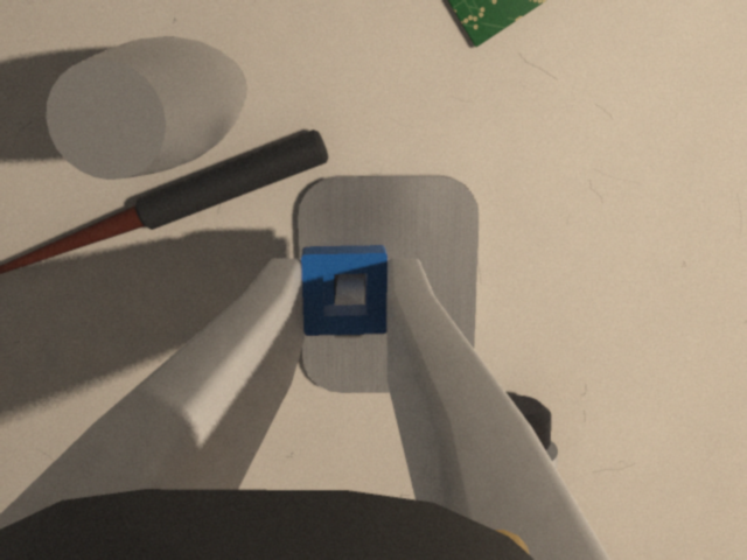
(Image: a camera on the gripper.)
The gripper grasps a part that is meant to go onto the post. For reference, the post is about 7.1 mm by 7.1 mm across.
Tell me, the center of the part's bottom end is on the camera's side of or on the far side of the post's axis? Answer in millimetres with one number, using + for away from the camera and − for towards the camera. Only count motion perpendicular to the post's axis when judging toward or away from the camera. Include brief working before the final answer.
Leading end at [344, 285], post at [348, 325]
Gap along the axis ≈ 7.7 mm
Pushed straight on, it lands at [345, 275]
Its miss has a component of 49.4 px towards the camera
Scale that way ≈ 4.0 px/mm
Offset = 49.4 / 4.0 = 12.4 mm
Answer: -12.4
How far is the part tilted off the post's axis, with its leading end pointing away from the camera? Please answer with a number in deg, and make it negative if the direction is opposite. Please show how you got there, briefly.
Leading end at [344, 285]
10 mm back along its center line: [345, 298]
If it were straight, that would be at [343, 299]
The difference has a component of 0.7 px towards the camera
At about 4.45 px/mm, that's 0.7 / 4.45 = 0.2 mm
Its back end leans asin(0.2 / 10) = 1° that way, so its leading end points away from the camera
Answer: 1
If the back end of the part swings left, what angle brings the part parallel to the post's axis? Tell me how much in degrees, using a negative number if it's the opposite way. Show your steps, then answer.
Leading end at [344, 285]
10 mm back along its center line: [345, 298]
If it were straight, that would be at [343, 299]
The difference has a component of 2.5 px right
At about 4.71 px/mm, that's 2.5 / 4.71 = 0.5 mm
Its back end leans asin(0.5 / 10) = 3° that way, so its leading end points left
Answer: 3
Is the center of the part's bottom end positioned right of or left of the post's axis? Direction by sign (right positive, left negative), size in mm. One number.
-1.8
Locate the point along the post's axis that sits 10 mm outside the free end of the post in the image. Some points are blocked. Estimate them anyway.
[347, 340]
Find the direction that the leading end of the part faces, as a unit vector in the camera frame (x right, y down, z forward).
[-0.06, -0.29, 0.96]
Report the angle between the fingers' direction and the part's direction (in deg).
4°
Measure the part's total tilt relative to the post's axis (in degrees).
3°
